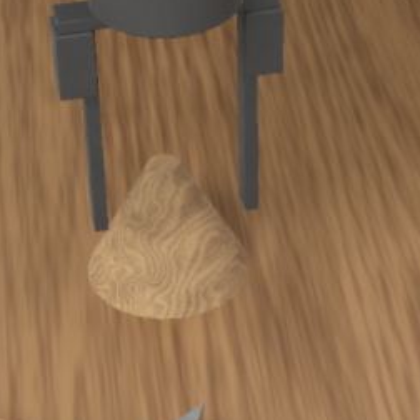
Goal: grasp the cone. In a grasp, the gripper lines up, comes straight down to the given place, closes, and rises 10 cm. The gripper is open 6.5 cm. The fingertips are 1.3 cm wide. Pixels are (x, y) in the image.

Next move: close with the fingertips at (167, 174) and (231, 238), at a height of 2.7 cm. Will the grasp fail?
Yes
